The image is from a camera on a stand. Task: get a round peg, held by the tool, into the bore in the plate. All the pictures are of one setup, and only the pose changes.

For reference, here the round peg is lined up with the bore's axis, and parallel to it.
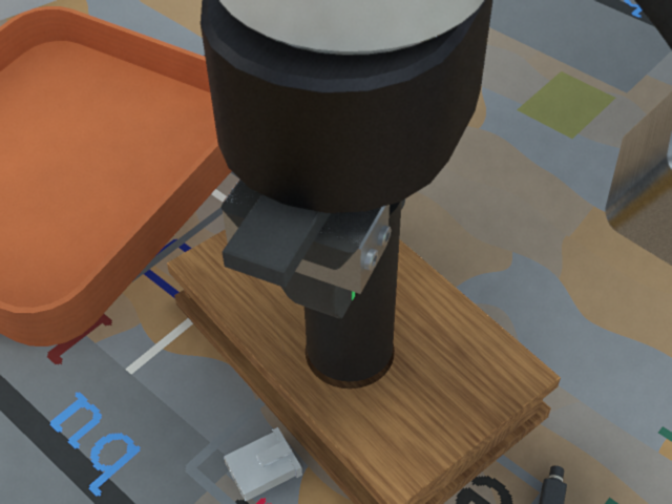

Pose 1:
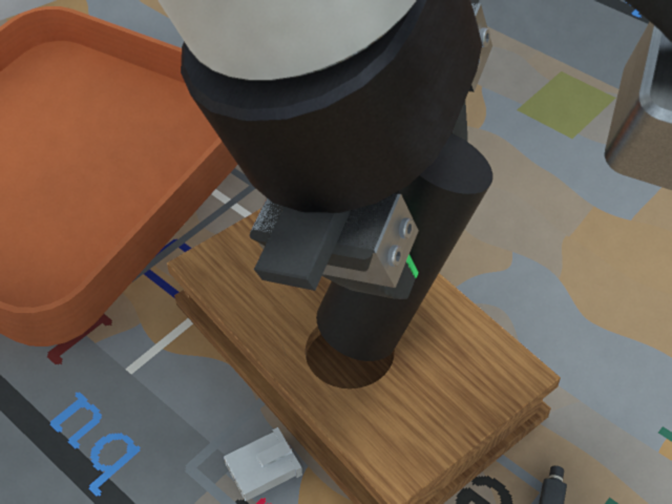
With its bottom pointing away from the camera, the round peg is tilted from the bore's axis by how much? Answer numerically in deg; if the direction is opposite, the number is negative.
-7

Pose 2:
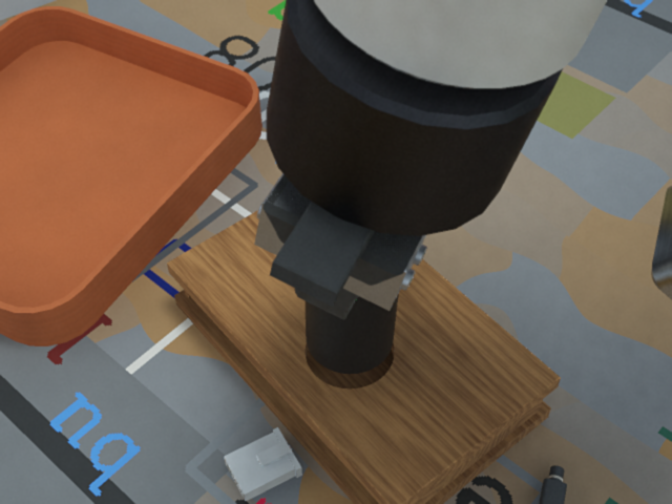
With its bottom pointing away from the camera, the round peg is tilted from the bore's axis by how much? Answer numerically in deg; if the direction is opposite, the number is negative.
3

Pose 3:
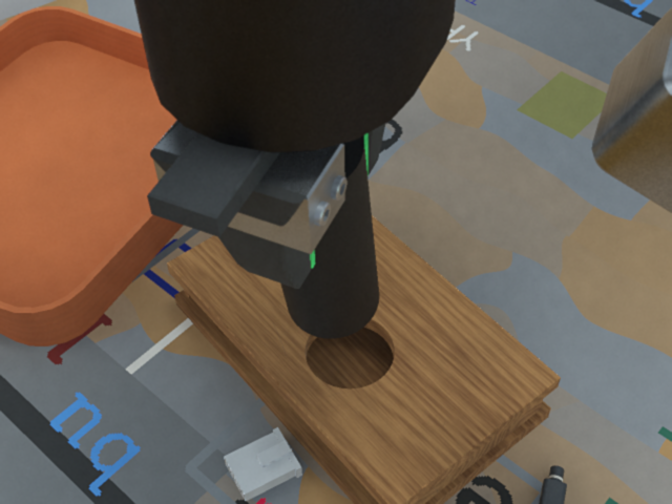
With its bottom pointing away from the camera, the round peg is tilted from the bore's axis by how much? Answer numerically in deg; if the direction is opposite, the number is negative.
8

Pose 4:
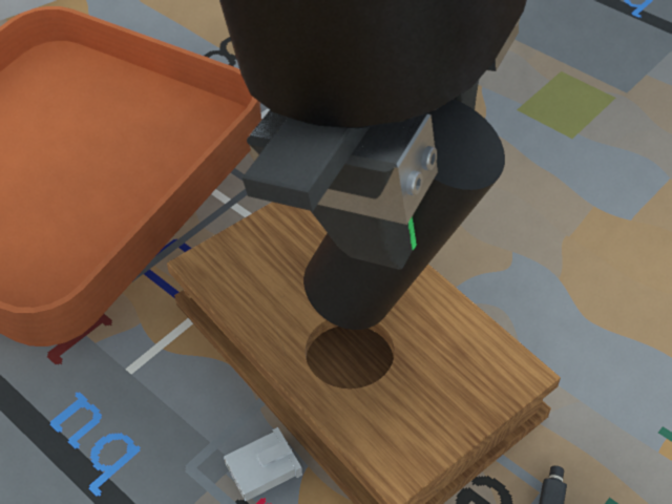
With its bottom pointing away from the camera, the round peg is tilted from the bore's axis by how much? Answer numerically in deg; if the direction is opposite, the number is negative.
7

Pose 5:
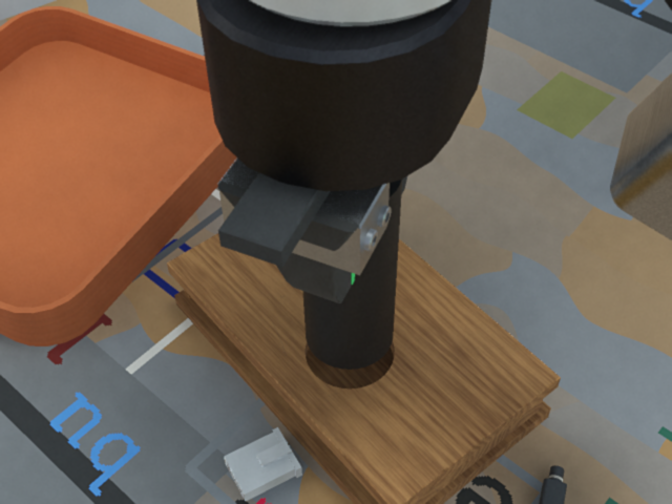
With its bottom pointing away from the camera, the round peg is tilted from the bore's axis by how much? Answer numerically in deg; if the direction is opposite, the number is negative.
0
